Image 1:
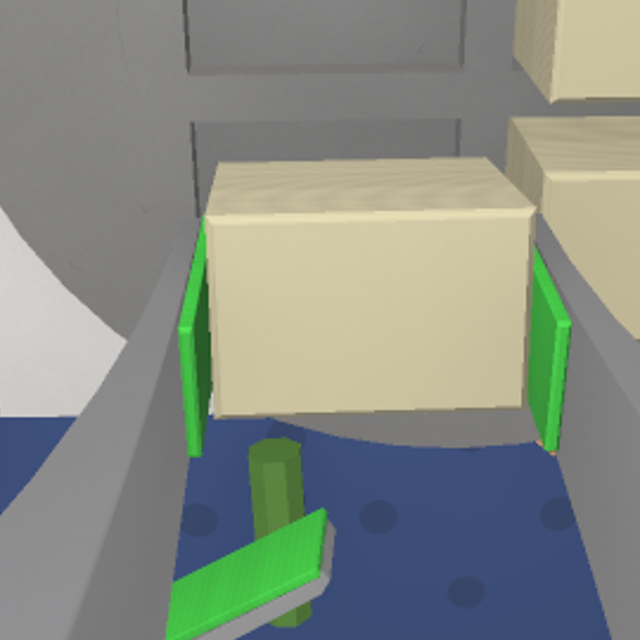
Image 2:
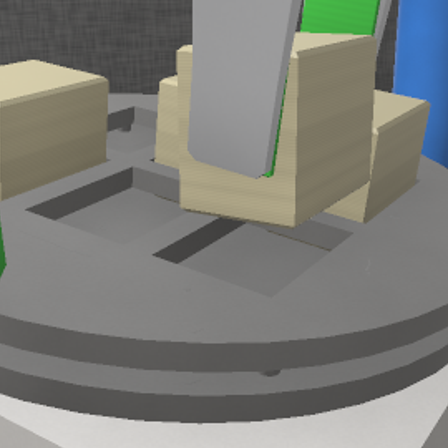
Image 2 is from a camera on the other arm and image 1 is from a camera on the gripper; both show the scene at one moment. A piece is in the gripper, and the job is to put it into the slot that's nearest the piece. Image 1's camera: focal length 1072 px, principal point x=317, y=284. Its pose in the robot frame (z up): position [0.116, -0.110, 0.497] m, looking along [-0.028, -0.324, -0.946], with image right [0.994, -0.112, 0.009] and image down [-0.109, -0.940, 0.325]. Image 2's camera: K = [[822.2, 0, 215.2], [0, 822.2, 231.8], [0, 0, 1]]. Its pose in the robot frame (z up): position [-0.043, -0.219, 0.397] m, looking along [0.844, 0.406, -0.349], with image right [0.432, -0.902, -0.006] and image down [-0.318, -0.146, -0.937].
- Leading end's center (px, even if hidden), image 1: x=352, y=244
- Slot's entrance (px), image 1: x=326, y=207
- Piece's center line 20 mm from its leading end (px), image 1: x=363, y=284
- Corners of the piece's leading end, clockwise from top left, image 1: x=225, y=167, x=478, y=162, x=473, y=316, x=231, y=323
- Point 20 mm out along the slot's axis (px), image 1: x=329, y=258
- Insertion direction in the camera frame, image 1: [-0.01, -0.43, 0.90]
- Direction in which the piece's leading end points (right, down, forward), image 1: [-0.04, -0.30, 0.95]
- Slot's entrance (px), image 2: x=258, y=243
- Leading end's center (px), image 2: x=280, y=197
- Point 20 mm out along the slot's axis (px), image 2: x=268, y=157
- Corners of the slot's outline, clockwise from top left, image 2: x=151, y=255, x=248, y=201, x=354, y=232, x=271, y=297
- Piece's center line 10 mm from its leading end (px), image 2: x=280, y=153
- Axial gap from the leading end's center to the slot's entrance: 10 mm
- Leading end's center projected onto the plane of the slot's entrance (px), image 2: x=274, y=240
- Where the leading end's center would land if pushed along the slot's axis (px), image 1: x=350, y=219
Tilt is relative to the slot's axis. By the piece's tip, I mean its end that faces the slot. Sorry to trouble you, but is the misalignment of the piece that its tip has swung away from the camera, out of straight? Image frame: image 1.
Yes
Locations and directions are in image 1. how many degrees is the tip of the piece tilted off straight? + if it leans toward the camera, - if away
-7°
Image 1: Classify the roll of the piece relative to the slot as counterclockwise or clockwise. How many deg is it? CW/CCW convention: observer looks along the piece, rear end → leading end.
0°
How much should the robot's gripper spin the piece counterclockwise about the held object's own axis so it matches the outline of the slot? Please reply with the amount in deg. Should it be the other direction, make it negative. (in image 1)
0
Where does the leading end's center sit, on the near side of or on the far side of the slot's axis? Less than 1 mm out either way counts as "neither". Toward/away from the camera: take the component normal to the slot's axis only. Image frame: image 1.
Far side
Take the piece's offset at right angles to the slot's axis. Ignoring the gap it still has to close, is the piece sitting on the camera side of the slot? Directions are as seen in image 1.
No
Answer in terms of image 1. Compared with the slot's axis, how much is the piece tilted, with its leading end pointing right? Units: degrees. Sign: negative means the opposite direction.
-2
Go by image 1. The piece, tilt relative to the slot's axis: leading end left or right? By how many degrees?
2° left
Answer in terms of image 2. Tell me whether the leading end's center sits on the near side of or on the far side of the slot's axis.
Far side
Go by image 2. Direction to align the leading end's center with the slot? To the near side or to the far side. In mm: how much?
3 mm to the near side
